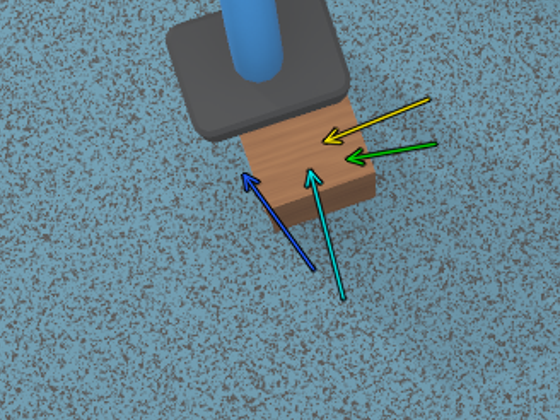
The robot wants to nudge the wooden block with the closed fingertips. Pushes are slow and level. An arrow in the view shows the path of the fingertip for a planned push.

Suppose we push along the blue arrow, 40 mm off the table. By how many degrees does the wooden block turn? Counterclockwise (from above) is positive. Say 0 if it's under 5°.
-35
